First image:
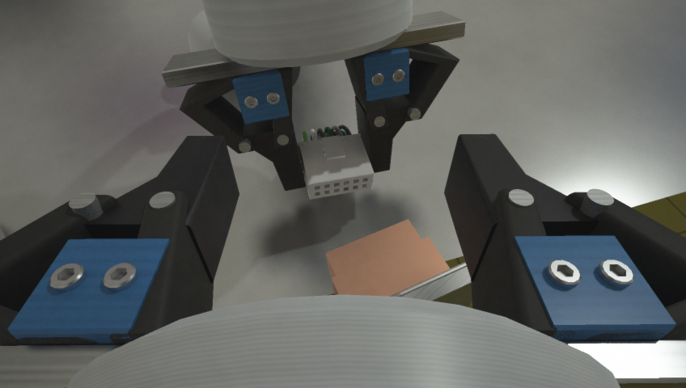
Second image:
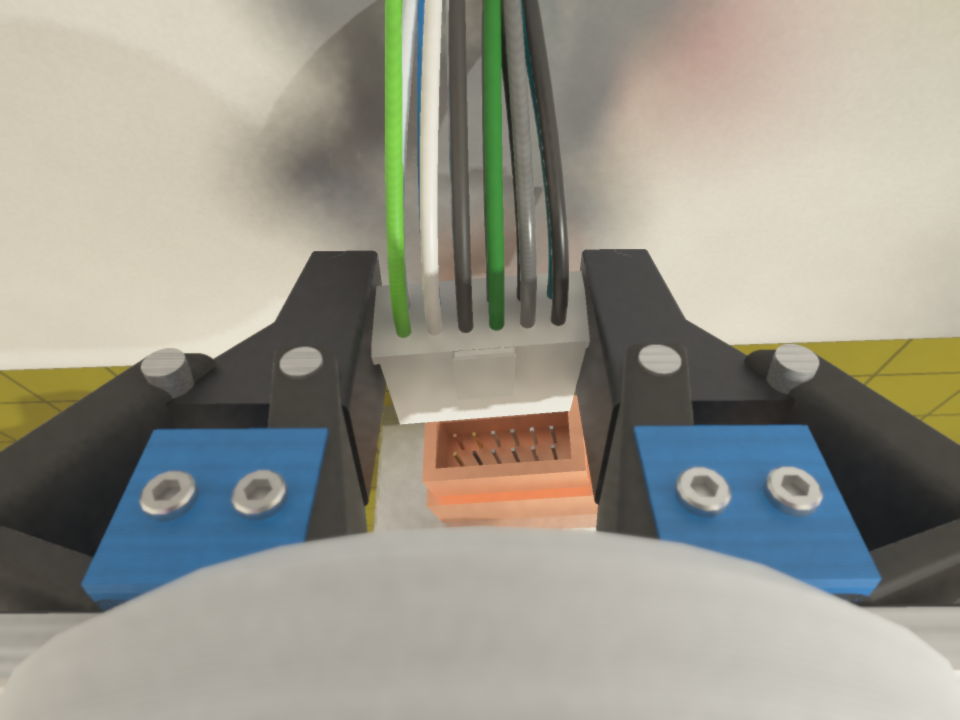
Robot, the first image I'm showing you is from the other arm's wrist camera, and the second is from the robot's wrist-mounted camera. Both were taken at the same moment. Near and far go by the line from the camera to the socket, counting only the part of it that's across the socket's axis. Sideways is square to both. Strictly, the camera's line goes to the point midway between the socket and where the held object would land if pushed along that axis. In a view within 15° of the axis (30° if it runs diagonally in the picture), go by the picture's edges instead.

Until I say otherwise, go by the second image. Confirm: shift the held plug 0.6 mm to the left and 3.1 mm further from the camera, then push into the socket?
No. Tilt the held plug's back end 9° to the left and 4° further from the camera, pivoting on its leading end. Twist it 4° clockwise, as seen from its back end. Then make that move, and push it straight in.
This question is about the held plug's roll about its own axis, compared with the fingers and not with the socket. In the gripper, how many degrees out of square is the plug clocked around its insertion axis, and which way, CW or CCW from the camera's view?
4° CCW
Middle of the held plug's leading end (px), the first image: (341,186)
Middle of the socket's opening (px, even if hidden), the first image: (367,246)
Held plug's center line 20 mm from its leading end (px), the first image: (331,153)
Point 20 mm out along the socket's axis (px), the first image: (347,208)
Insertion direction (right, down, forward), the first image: [0.40, 0.73, -0.56]
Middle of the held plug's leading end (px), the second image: (482,388)
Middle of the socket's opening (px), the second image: (501,438)
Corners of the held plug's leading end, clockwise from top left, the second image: (399,366), (560,354), (569,411), (400,425)
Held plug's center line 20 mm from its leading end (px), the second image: (480,328)
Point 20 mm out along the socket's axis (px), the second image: (483,398)
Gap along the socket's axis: 29.4 mm
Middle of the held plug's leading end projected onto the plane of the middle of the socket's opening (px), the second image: (510,449)
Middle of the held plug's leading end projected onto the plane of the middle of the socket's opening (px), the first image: (371,241)
